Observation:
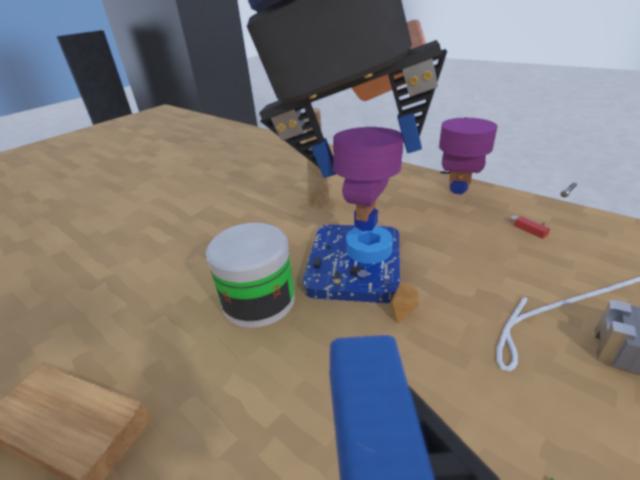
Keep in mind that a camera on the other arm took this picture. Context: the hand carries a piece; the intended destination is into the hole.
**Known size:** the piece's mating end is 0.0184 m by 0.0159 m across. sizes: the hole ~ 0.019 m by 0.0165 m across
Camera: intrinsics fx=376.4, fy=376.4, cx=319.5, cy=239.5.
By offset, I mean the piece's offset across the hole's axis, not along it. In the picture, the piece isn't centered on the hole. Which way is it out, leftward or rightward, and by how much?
Leftward, 2.7 mm

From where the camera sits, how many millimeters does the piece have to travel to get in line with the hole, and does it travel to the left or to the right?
2.7 mm, to the right

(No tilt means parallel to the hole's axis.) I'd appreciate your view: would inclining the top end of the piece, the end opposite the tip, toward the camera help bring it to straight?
Yes

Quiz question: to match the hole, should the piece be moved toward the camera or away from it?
Away from it

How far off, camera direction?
2.4 mm too close to the camera.

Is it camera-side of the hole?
Yes.

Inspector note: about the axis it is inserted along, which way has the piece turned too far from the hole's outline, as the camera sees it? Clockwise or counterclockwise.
clockwise

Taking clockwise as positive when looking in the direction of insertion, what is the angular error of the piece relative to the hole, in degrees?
17°
